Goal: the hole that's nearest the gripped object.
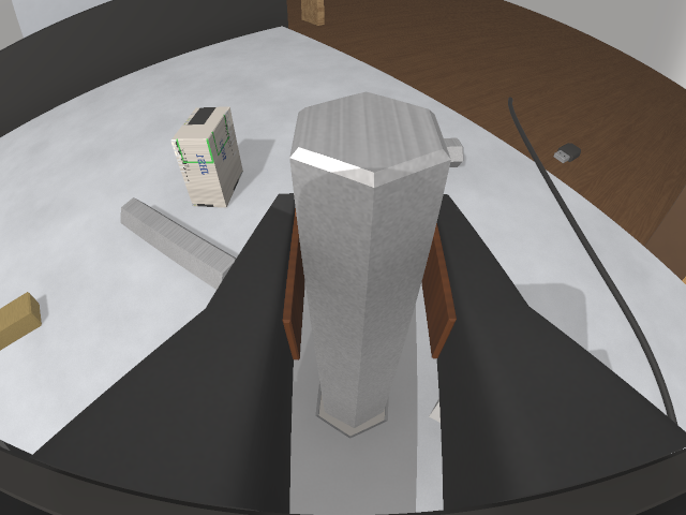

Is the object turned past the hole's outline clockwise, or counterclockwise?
counterclockwise
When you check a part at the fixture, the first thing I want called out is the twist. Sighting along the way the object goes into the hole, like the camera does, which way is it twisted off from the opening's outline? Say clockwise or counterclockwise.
counterclockwise
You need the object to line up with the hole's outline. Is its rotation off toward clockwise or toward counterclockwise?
It's off toward counterclockwise.
